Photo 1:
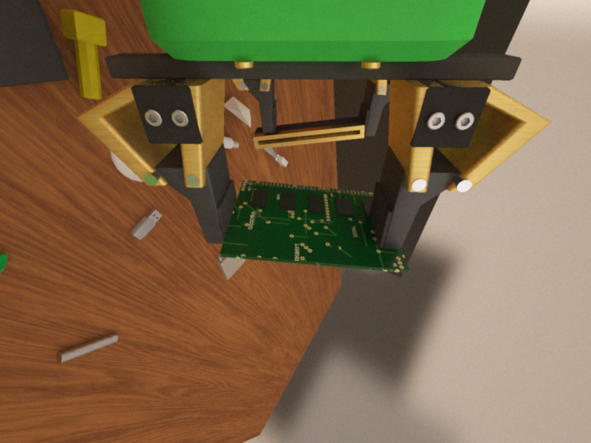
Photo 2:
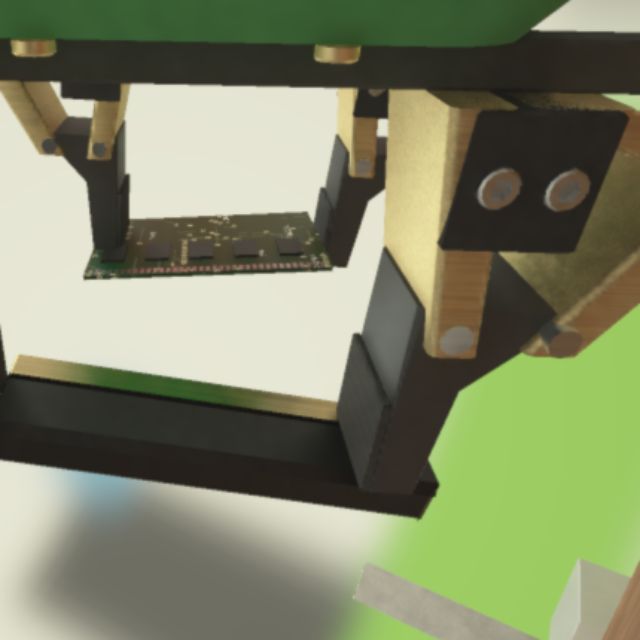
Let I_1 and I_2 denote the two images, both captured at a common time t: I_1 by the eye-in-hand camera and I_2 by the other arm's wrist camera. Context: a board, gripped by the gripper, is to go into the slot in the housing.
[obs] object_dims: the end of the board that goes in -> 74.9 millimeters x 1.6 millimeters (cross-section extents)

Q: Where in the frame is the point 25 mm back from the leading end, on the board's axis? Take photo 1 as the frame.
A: (313, 215)

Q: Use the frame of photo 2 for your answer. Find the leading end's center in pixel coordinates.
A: (206, 273)

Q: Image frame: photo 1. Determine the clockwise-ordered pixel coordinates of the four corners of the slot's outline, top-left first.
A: (257, 140), (360, 129), (360, 134), (258, 145)

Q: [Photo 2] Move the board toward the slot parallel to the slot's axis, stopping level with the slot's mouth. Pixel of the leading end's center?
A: (213, 410)

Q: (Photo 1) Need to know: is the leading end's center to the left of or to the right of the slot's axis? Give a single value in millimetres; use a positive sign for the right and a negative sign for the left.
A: -1

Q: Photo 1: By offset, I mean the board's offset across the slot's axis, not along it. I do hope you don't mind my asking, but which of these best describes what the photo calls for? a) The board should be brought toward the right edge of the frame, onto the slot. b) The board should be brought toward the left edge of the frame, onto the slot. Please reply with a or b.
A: a

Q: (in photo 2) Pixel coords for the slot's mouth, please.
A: (211, 401)

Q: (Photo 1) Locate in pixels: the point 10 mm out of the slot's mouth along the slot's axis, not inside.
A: (308, 142)

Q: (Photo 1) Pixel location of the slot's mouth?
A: (308, 137)

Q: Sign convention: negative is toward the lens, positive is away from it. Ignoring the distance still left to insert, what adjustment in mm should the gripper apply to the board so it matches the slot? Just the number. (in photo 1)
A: -2

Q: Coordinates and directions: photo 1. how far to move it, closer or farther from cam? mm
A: closer, 2 mm

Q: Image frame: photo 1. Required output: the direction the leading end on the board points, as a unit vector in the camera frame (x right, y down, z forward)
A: [0.02, -0.63, 0.77]

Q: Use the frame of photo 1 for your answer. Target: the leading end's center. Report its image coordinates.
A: (311, 187)

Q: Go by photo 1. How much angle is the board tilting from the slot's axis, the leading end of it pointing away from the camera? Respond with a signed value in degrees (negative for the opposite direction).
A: -2.4

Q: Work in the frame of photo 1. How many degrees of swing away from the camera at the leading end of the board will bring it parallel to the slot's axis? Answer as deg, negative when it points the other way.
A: +2.4

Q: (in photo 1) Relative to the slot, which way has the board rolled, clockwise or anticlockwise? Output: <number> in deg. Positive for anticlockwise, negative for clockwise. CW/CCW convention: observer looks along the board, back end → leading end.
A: -12.2

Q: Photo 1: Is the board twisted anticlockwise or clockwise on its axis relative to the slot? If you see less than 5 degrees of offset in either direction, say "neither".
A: Clockwise

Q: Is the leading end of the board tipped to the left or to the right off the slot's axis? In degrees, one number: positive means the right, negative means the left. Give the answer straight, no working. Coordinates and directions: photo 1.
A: +1.3

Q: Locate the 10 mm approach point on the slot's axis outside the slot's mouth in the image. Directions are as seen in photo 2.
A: (209, 376)

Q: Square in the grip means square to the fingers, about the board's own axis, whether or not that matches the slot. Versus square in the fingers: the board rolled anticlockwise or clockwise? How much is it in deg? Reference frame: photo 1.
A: 6.1 degrees clockwise

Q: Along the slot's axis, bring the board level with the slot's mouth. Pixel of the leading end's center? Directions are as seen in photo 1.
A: (307, 140)
